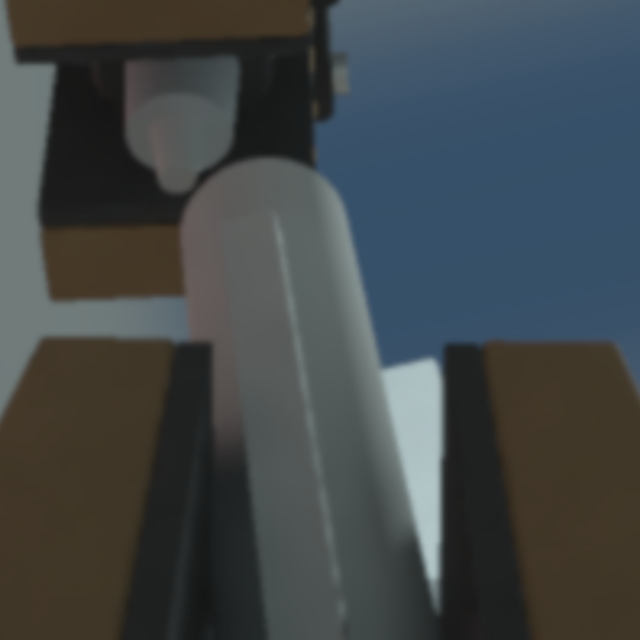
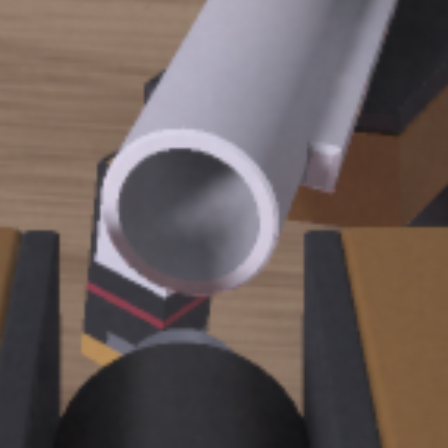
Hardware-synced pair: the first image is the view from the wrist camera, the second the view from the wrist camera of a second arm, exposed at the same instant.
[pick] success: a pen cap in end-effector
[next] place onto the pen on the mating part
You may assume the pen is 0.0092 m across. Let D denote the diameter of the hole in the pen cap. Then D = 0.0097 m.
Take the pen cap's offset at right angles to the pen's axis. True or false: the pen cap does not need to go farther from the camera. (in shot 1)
False

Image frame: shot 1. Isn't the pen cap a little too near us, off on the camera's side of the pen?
Yes

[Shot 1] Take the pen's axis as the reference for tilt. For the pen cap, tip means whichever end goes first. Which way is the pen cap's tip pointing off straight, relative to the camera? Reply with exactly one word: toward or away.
away

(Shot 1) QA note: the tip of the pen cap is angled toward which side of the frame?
Left

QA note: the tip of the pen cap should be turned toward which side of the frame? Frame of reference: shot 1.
Right

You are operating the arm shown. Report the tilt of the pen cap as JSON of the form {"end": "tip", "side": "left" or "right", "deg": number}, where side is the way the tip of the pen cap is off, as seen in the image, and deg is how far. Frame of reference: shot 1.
{"end": "tip", "side": "left", "deg": 4}

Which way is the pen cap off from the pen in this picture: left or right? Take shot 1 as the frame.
right

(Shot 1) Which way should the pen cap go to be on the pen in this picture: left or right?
left

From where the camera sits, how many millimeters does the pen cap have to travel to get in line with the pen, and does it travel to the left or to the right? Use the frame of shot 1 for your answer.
6.6 mm, to the left
